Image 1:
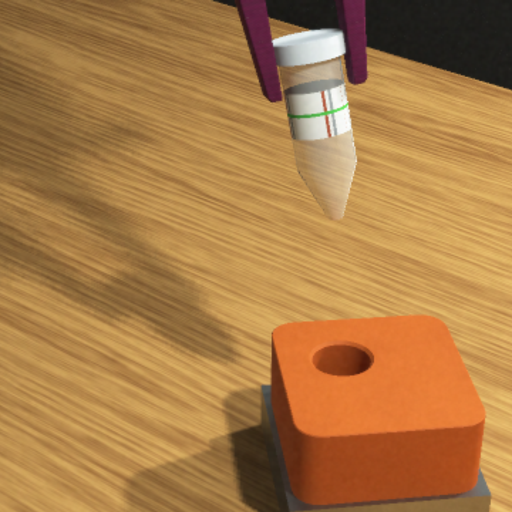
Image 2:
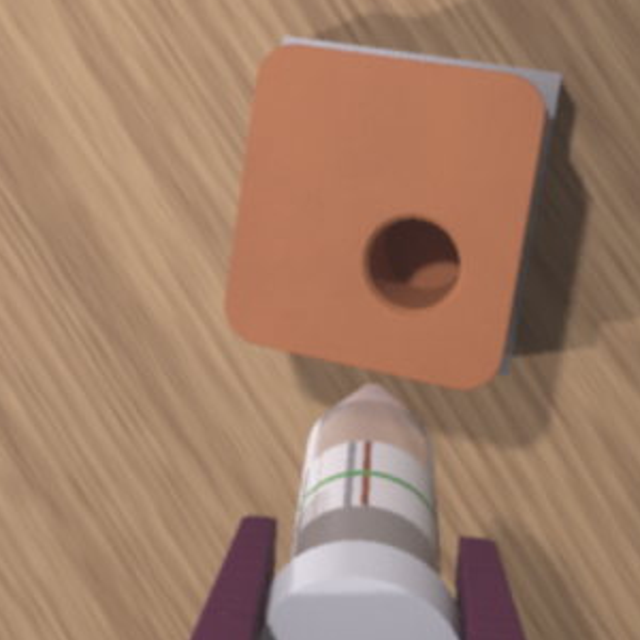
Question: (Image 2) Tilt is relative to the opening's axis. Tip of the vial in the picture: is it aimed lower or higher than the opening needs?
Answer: higher
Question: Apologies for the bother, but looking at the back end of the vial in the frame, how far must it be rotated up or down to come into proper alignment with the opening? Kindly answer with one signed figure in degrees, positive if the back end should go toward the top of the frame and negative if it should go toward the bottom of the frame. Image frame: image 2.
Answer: +13.5°
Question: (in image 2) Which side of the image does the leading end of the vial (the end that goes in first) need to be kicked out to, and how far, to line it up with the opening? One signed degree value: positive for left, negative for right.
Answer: -7.4°
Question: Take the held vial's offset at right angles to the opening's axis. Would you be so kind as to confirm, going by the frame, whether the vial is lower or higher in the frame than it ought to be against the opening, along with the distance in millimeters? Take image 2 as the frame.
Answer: Lower, 15.9 mm
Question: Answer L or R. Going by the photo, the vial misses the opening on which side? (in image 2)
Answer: L
